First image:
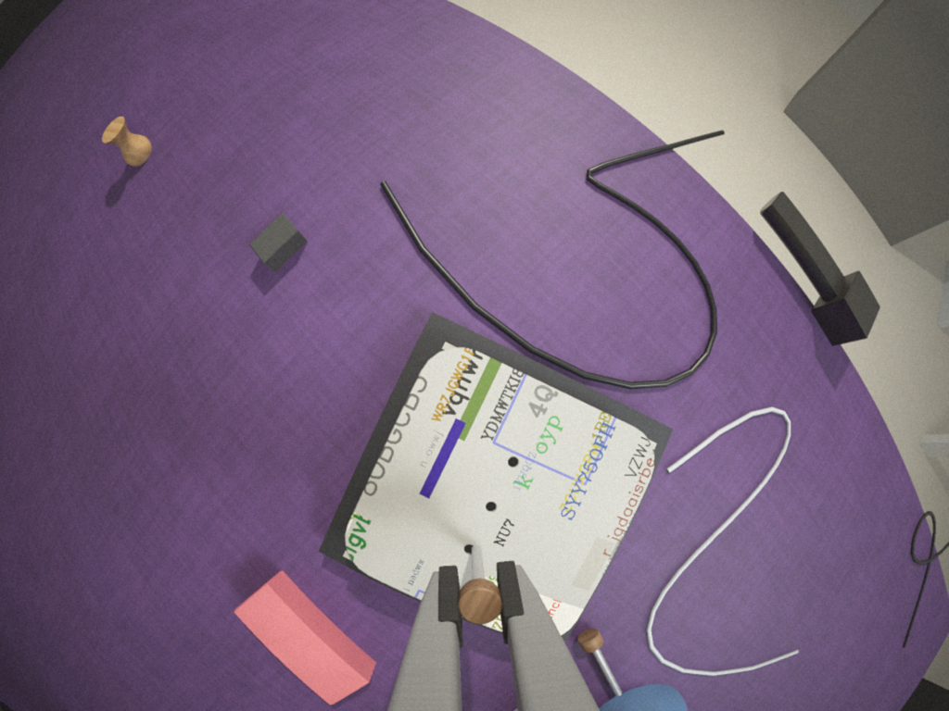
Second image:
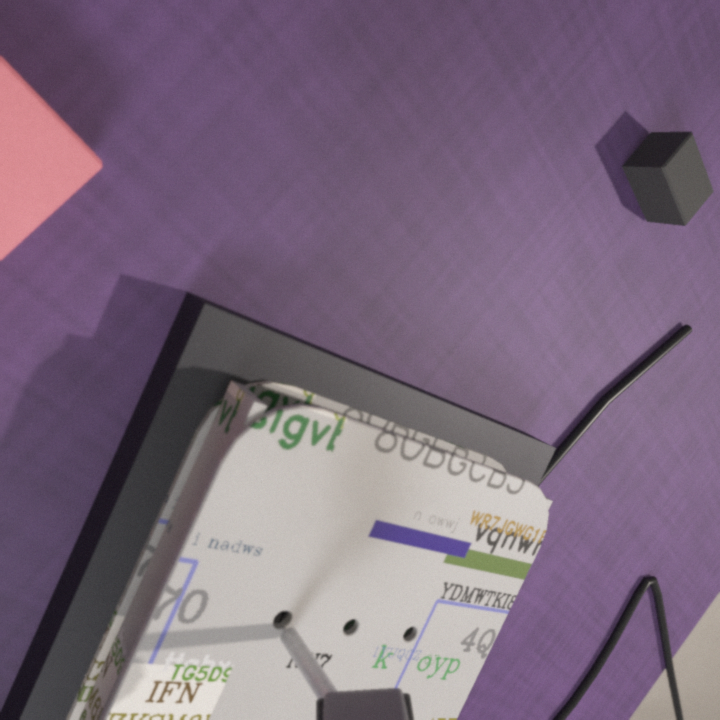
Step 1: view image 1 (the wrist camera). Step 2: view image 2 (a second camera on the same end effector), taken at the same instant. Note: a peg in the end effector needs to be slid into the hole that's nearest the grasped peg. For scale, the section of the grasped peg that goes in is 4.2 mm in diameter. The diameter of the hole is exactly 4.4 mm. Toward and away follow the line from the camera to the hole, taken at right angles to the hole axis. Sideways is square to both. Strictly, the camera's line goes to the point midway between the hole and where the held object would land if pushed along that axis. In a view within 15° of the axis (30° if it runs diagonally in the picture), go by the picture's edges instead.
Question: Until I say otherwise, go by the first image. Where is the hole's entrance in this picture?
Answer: [469, 549]
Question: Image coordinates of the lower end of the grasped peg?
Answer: [476, 549]
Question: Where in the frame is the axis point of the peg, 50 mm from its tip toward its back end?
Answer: [480, 603]
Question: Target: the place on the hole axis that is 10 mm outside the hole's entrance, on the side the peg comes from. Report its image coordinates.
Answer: [469, 558]
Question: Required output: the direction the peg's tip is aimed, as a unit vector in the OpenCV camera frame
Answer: [-0.02, 0.13, 0.99]
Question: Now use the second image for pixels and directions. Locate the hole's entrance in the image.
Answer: [282, 619]
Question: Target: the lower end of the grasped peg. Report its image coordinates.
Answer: [287, 634]
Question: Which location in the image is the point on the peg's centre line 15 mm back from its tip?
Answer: [316, 678]
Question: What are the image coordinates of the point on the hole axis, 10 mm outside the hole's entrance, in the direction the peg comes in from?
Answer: [300, 647]
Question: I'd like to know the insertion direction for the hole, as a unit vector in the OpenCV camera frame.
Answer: [-0.49, -0.27, 0.83]
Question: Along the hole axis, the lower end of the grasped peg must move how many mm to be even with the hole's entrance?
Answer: 1.6 mm
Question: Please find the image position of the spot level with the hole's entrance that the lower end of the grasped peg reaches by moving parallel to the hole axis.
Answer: [285, 629]
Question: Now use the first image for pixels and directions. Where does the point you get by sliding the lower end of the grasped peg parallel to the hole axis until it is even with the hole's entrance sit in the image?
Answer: [476, 548]
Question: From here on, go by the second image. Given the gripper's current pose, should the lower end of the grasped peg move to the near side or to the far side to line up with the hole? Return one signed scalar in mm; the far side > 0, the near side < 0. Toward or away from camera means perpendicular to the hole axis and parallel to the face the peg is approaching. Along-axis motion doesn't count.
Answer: -3.0
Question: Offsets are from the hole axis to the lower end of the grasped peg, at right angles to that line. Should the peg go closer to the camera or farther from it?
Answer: Closer
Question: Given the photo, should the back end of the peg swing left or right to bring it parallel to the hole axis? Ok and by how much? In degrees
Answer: left, 1°
